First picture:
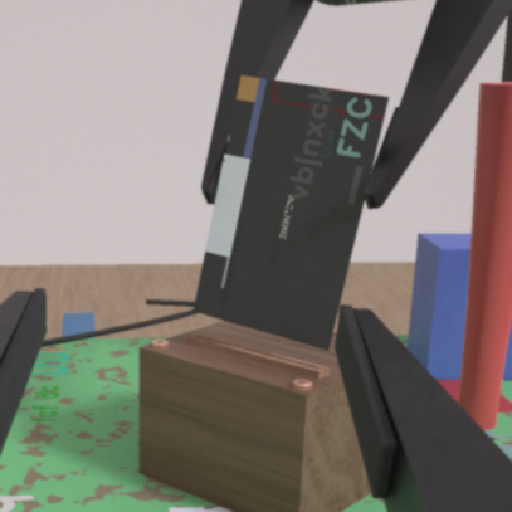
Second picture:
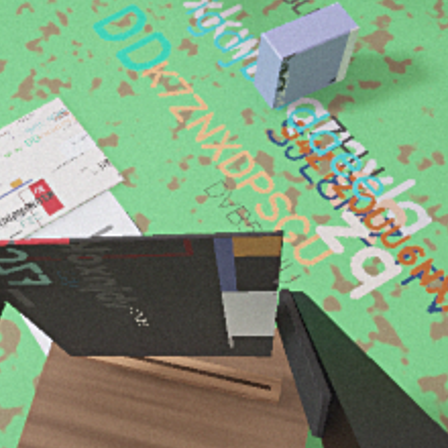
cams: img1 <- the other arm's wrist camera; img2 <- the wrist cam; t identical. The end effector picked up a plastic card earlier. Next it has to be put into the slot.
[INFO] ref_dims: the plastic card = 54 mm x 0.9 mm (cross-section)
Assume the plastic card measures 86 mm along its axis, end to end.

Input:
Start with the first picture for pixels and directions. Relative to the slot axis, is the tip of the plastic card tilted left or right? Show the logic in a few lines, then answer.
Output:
Tip at [258, 330]
50 mm back along its center line: [288, 191]
If it were straight, that would be at [264, 190]
The difference has a component of 24.7 px right
At about 2.93 px/mm, that's 24.7 / 2.93 = 8.4 mm
Its rear end leans asin(8.4 / 50) = 10° that way, so its tip points left
Answer: left
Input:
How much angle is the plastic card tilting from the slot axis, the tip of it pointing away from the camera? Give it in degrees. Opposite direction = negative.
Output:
-6
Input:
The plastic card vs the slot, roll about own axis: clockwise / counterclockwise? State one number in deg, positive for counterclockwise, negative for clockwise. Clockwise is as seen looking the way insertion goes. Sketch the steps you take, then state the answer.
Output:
Across its tip, its midline runs from [196, 312] to [324, 349]
Matched to the slot, that would run from [204, 311] to [318, 350]
So it's rolled about 12° counterclockwise
Answer: +12
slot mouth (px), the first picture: [254, 351]
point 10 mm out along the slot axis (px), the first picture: [255, 324]
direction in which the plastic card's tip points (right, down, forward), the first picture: [-0.18, 0.96, 0.23]
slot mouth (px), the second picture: [173, 365]
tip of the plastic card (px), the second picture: [168, 355]
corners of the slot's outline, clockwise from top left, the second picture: [83, 342], [268, 385], [267, 389], [82, 347]
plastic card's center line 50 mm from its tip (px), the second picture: [139, 303]
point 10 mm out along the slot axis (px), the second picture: [173, 352]
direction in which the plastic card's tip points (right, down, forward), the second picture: [0.20, 0.25, 0.95]
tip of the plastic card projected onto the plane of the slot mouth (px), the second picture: [168, 365]
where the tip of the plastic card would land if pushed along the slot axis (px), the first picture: [257, 351]
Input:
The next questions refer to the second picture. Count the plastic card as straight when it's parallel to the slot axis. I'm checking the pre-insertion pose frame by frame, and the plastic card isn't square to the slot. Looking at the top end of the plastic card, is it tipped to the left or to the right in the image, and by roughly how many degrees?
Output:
To the left, about 7°
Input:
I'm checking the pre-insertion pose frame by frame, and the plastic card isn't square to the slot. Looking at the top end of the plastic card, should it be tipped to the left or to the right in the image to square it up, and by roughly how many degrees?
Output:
To the right, about 7°
